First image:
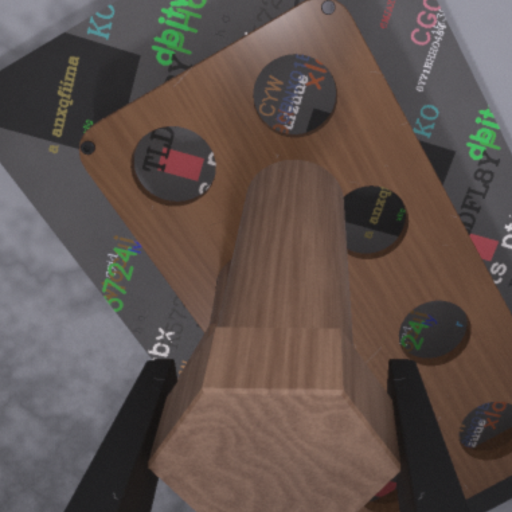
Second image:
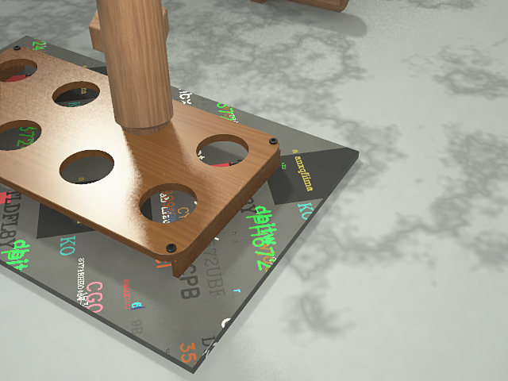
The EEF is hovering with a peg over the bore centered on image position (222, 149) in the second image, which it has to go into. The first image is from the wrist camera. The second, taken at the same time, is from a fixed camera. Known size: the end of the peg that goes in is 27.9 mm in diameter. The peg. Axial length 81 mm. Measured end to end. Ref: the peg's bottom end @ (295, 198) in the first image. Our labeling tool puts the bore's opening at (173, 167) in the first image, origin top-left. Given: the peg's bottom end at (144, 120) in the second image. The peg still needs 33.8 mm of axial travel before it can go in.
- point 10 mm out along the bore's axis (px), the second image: (221, 135)
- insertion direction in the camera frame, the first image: [-0.09, -0.25, 0.97]
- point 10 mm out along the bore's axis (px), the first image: (168, 176)
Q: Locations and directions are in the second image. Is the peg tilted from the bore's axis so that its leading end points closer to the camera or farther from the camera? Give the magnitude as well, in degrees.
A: 13 degrees closer
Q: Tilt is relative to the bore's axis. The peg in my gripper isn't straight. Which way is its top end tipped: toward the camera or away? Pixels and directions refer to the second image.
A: Away from the camera.
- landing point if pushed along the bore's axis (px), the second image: (153, 173)
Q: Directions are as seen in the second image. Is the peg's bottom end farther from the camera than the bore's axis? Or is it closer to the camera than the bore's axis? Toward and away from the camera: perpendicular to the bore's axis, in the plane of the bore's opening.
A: closer
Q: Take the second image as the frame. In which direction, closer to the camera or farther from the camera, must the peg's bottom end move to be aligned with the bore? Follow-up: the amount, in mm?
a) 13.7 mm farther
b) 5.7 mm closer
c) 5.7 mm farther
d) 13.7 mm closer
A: a
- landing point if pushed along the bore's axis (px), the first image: (291, 165)
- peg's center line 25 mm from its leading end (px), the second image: (138, 69)
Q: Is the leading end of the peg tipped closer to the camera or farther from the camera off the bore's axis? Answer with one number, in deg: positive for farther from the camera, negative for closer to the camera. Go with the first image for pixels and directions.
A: -13
